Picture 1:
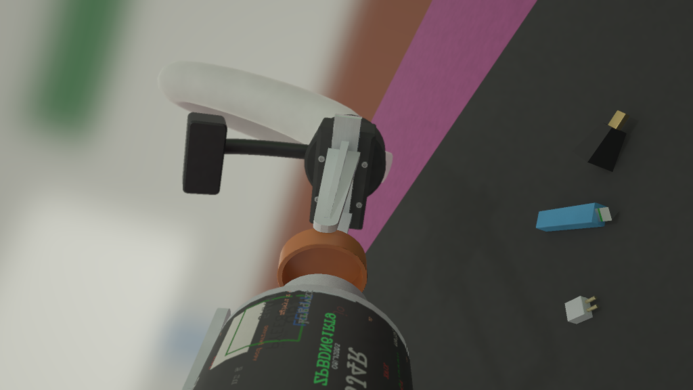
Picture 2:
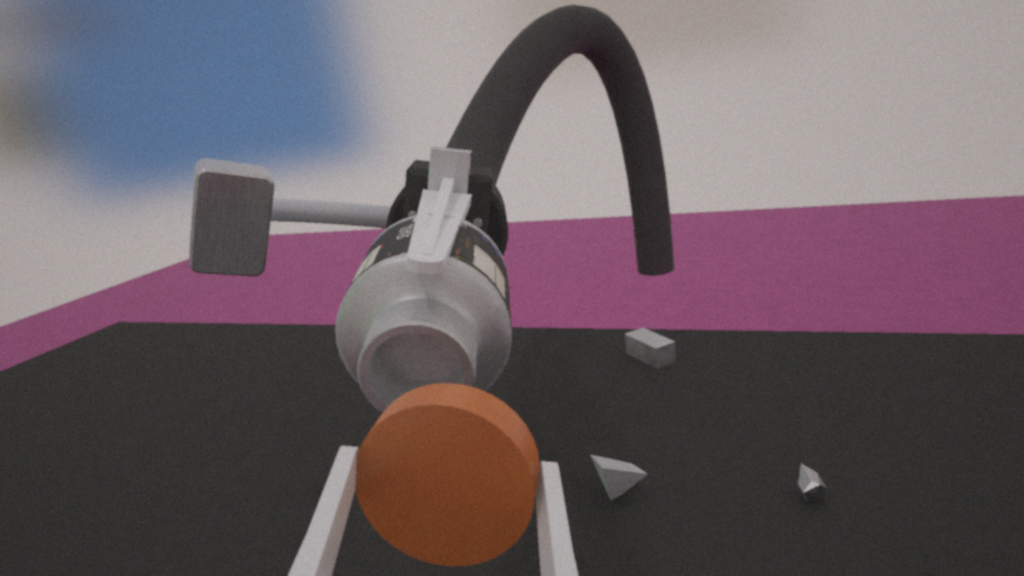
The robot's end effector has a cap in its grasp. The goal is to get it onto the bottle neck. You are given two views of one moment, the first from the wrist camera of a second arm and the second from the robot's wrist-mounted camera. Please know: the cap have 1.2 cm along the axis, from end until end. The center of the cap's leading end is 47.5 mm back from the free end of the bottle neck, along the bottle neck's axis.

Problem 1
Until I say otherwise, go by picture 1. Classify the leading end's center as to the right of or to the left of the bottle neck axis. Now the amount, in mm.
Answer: 2.8 mm left
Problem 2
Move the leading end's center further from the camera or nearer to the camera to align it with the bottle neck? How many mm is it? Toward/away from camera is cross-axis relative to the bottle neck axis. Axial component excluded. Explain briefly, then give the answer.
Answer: Picture 1: leading end at [322, 278], bottle neck at [321, 315]
Picture 2: leading end at [454, 461], bottle neck at [416, 375]
Let g be the gap along the axis, d the offset away from picture 1's camera, and s the offset to the right in picture 1
s ≈ -2.8 mm
In picture 1 it looks 17.7 mm out along the axis: 0.62 g - 0.78 d - 0.01 s = 17.7
In picture 2 it looks 14.4 mm across the axis (right is positive): 0.98 d + 0.18 s = 14.4
Solving: g = 47.6 mm, d = 15.2 mm
Answer: 15.2 mm nearer
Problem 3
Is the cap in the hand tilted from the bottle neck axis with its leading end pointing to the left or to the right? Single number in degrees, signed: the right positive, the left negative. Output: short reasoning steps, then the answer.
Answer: Leading end at [322, 278]
10 mm back along its center line: [323, 265]
If it were straight, that would be at [324, 267]
The difference has a component of 2.1 px to the left
At about 1.92 px/mm, that's 2.1 / 1.92 = 1.1 mm
Its rear end leans asin(1.1 / 10) = 6° that way, so its leading end points to the right
Answer: 6
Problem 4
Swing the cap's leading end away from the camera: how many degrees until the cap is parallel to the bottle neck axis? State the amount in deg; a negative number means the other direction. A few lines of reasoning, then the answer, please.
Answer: Leading end at [322, 278]
10 mm back along its center line: [323, 265]
If it were straight, that would be at [324, 267]
The difference has a component of 2.9 px nearer to the camera
At about 1.64 px/mm, that's 2.9 / 1.64 = 1.8 mm
Its rear end leans asin(1.8 / 10) = 10° that way, so its leading end points further from the camera
Answer: -10
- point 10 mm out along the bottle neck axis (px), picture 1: [324, 300]
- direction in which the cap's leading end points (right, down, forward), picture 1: [0.02, 0.55, -0.83]
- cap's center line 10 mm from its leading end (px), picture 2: [444, 483]
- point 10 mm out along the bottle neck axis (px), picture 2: [412, 391]
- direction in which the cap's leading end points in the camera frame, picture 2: [0.14, -0.28, 0.95]
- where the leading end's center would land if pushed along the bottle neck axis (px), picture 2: [462, 369]
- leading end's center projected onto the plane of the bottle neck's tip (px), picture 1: [309, 344]
